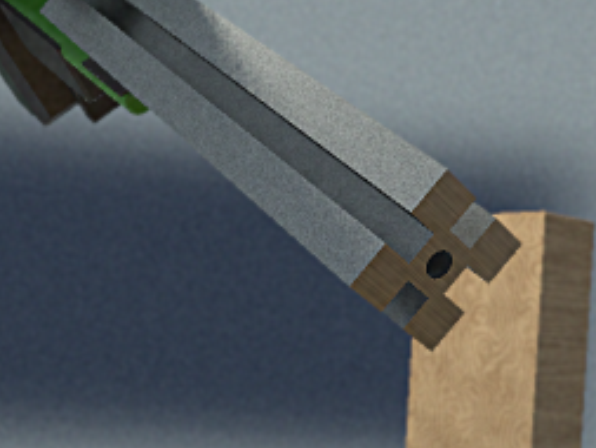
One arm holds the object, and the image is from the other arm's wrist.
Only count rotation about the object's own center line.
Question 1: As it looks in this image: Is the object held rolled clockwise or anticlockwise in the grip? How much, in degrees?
18 deg anticlockwise
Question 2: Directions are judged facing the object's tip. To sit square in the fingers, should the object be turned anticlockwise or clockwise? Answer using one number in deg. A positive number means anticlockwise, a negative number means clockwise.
-18
